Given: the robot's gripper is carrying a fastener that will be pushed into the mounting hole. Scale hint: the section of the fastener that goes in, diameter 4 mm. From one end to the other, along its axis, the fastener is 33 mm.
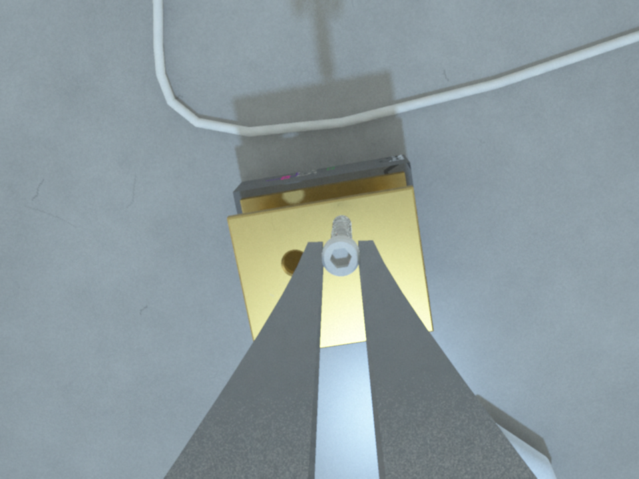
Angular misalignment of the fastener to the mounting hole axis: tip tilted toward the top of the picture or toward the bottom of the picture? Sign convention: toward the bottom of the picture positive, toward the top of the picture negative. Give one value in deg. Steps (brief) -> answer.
Tip at [341, 224]
30 mm back along its center line: [340, 254]
If it were straight, that would be at [342, 265]
The difference has a component of 10.8 px toward the top of the picture
At about 5.83 px/mm, that's 10.8 / 5.83 = 1.9 mm
Its rear end leans asin(1.9 / 30) = 4° that way, so its tip points toward the bottom of the picture
So: 4
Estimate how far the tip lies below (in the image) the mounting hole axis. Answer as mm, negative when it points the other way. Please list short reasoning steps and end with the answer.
Tip at [341, 224], mounting hole at [295, 263]
Gap along the axis ≈ 8.3 mm
Pushed straight in, it lands at [341, 215]
Its miss has a component of 48.1 px toward the top of the picture
Scale that way ≈ 4.35 px/mm
Offset = 48.1 / 4.35 = 11.1 mm
So: -11.1
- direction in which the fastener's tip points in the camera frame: [0.04, -0.19, 0.98]
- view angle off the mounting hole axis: 17°
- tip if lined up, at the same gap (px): [292, 274]
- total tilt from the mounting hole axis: 4°
